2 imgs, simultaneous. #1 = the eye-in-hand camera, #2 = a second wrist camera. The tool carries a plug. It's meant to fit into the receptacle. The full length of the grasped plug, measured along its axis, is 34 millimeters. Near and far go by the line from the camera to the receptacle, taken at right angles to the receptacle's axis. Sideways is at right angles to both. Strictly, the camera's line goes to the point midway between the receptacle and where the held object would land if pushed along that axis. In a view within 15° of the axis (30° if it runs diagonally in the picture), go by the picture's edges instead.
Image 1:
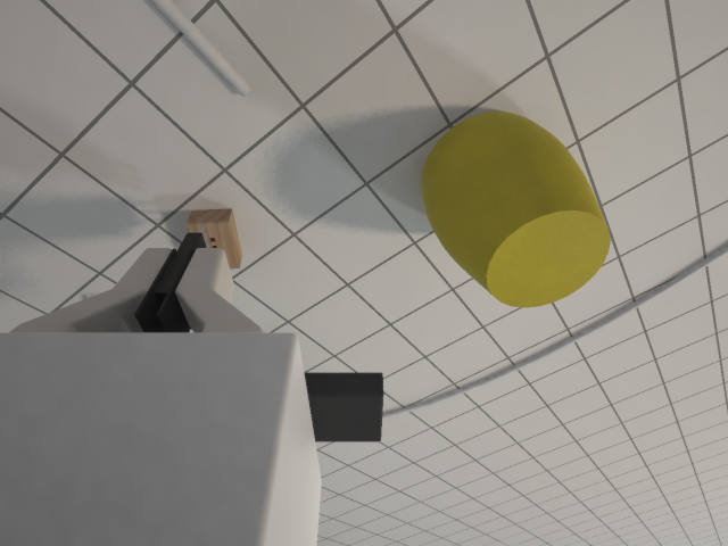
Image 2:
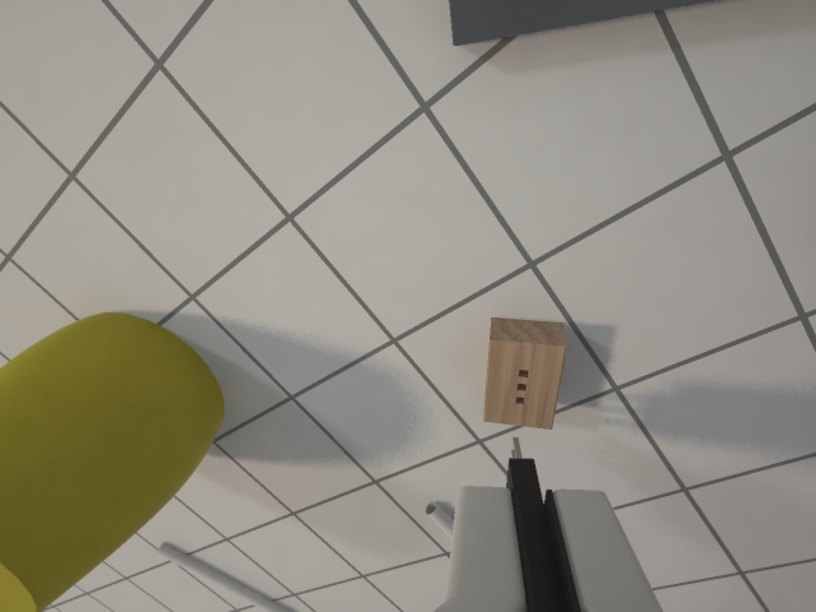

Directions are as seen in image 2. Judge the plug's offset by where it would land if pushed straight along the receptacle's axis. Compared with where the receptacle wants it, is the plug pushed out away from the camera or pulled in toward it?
Pushed out
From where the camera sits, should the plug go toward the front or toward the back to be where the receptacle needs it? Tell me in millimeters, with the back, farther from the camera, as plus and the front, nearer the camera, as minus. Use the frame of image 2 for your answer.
-11 mm
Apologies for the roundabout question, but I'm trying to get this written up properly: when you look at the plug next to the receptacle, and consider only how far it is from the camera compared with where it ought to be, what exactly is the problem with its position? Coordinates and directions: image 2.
It's too far from the camera
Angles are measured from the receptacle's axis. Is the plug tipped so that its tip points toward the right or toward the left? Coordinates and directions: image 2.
Its tip points toward the left.
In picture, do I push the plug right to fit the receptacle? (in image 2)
Yes
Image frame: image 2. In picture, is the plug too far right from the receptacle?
No
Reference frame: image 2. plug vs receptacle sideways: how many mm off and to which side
2 mm, left
